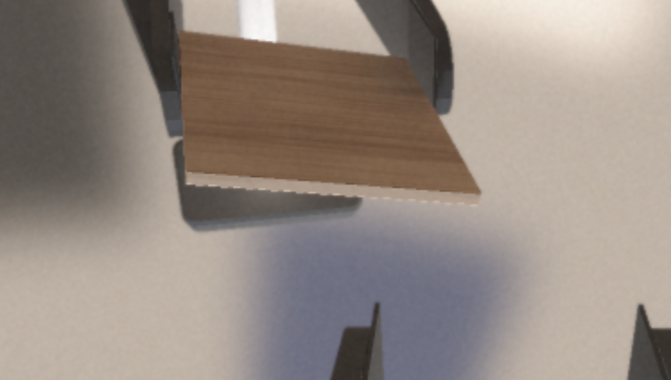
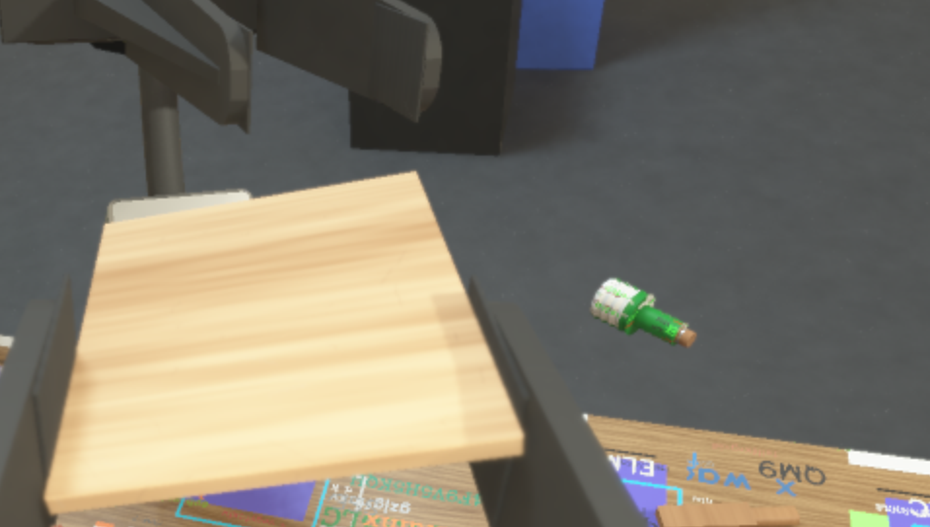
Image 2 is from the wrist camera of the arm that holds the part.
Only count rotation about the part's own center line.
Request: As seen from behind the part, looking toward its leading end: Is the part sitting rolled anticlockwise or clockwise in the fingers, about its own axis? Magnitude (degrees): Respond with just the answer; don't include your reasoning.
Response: Anticlockwise, 11 degrees

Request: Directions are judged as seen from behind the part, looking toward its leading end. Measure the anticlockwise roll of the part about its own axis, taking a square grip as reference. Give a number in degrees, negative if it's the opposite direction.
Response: 11

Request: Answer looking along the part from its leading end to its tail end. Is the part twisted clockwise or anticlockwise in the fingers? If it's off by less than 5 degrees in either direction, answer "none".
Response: Clockwise

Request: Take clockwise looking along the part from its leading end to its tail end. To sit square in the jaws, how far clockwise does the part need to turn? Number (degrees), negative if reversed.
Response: -11
